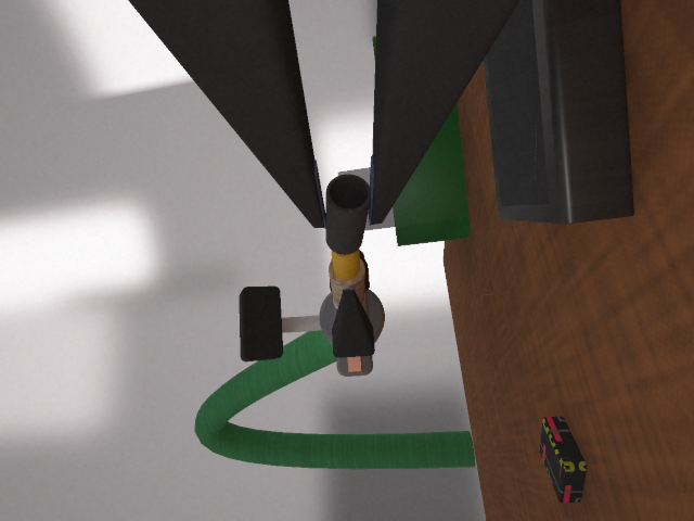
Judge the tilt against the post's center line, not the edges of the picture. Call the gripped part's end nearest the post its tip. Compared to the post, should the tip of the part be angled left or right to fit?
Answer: Right.
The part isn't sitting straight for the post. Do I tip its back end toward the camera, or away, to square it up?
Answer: Away
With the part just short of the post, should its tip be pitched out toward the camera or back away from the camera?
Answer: Out toward the camera
